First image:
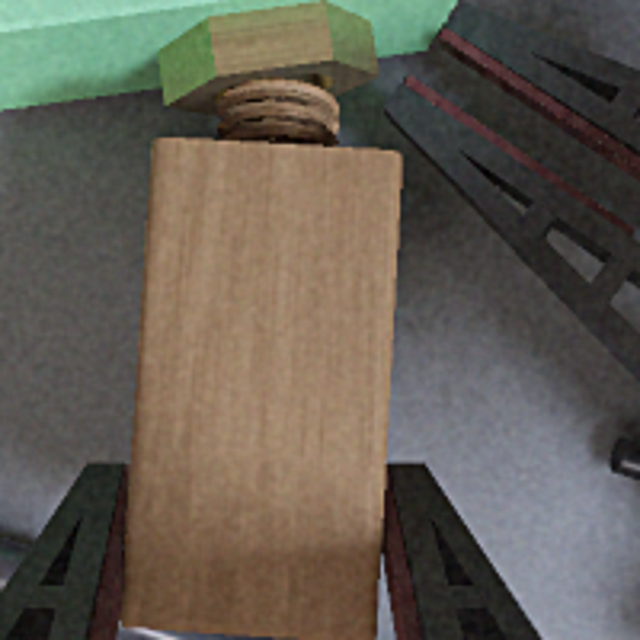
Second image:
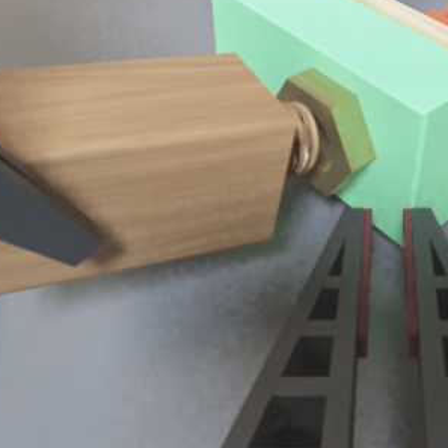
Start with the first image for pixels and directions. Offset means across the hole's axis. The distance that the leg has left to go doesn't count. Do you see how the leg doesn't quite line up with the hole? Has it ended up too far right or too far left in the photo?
It's ended up too far right.
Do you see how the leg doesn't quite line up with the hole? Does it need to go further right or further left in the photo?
It needs to go further left.
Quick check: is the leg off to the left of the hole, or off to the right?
It's off to the right.
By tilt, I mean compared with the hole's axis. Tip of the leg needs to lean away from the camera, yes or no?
No
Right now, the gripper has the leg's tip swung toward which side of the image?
Right
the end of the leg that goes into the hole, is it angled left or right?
right
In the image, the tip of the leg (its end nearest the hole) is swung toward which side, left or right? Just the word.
right
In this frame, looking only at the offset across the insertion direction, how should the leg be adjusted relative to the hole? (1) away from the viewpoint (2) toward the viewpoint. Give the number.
1
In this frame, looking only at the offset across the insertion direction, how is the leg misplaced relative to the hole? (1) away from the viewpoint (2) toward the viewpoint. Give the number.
2
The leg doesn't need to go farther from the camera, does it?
Yes, it does.
